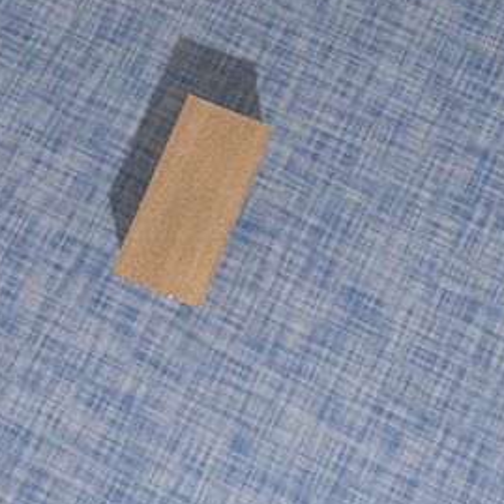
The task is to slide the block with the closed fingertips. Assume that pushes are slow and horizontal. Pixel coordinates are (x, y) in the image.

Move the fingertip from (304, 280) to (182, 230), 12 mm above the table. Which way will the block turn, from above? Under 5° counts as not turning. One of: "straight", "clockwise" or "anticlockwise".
clockwise
